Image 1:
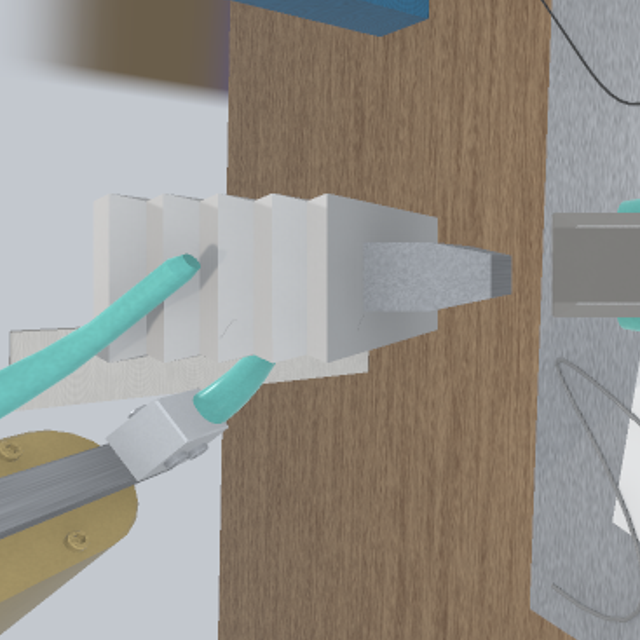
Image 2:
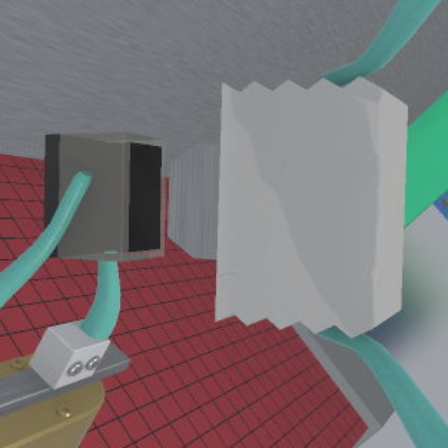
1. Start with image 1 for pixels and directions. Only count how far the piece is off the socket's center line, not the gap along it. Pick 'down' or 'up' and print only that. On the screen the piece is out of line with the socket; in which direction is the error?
down
